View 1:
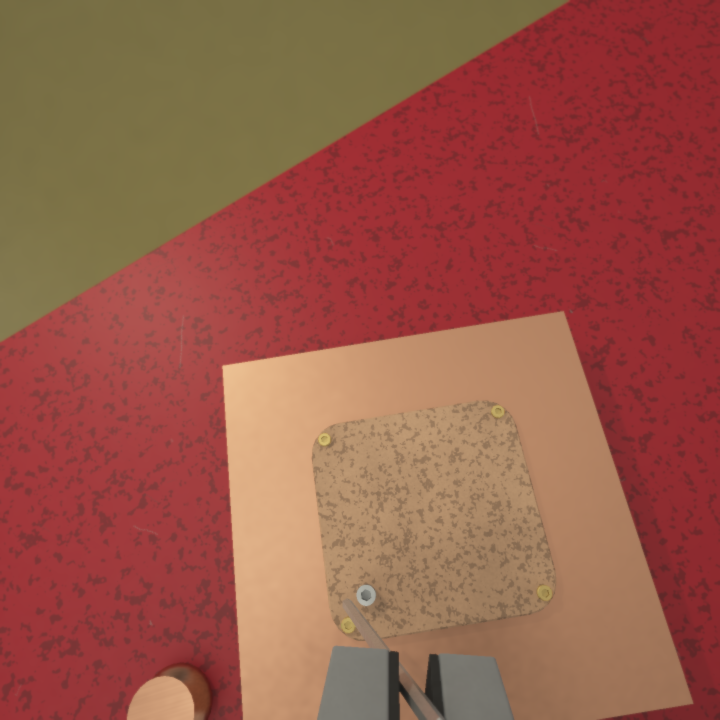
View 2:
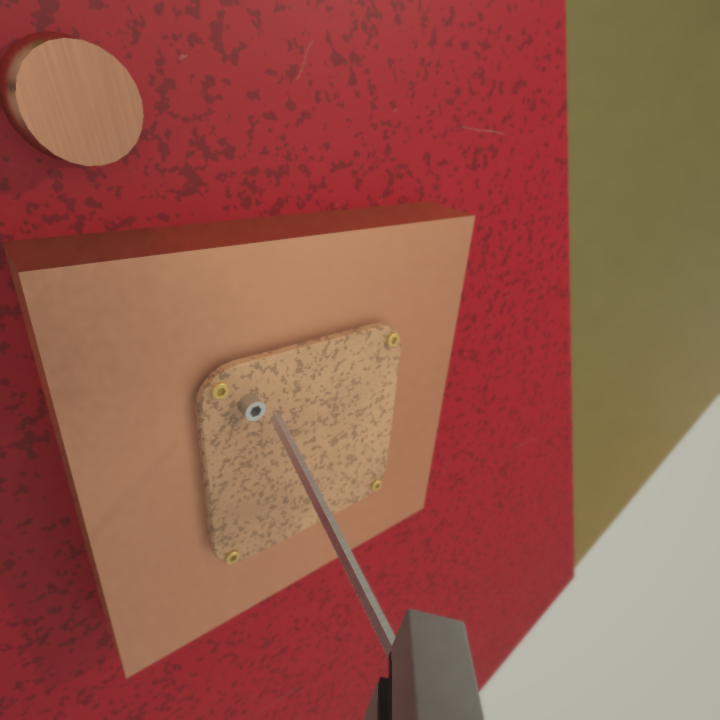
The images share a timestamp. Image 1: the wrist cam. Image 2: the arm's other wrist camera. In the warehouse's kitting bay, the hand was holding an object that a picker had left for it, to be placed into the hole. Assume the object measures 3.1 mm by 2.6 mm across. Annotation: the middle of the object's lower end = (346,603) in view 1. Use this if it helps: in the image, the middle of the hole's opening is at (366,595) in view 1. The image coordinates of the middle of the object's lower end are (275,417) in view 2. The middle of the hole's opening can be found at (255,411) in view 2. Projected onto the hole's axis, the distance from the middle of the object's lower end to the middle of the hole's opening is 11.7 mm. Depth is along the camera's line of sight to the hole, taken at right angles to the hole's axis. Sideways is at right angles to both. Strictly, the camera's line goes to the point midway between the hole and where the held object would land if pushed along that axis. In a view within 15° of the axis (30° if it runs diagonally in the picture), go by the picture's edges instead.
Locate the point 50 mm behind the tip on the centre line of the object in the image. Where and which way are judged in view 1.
(389,662)
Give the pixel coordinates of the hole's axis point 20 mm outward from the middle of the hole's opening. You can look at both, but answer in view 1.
(363,601)
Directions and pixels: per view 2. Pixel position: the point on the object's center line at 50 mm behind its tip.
(372,609)
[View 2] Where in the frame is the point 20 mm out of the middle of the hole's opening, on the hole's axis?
(295,452)
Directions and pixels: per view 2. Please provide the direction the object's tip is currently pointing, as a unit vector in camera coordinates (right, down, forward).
[-0.46, -0.63, 0.63]
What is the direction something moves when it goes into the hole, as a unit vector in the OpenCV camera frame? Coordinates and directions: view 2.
[-0.61, -0.42, 0.67]
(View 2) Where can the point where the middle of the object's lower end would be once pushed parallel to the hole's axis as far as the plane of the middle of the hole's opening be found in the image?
(253,395)
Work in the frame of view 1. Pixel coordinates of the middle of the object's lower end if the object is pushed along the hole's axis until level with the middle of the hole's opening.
(349,599)
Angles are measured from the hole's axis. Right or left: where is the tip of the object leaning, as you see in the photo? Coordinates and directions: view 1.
left
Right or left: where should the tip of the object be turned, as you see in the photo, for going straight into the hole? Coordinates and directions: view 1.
right
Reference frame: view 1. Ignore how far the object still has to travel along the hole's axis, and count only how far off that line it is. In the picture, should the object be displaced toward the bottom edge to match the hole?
No
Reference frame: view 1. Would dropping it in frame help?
No
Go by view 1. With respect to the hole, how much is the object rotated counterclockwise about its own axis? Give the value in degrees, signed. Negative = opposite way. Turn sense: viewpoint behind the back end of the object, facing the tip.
-12
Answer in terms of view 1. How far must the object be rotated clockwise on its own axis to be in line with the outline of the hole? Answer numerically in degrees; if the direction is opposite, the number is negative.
-12
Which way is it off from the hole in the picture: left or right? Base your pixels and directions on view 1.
Left
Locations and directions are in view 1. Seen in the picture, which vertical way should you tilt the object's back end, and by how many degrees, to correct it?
Up, 6°
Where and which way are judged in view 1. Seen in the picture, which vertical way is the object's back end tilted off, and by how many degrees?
Down, 6°
